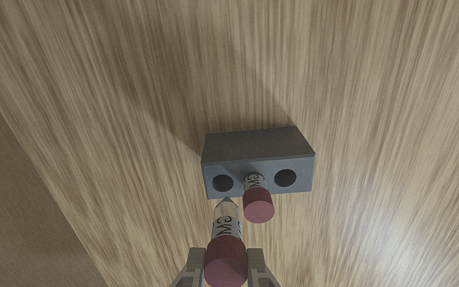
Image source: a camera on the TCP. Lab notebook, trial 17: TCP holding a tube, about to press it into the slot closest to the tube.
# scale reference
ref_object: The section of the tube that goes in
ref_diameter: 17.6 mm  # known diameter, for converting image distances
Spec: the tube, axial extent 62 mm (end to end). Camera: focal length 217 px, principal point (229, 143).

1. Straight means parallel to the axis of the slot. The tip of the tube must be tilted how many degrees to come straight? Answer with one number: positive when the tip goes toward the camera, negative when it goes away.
+8°

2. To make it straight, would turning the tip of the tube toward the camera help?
Yes

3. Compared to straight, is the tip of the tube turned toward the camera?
No

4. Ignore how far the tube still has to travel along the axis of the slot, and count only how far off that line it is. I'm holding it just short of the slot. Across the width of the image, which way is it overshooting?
To the right.

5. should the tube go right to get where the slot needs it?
no
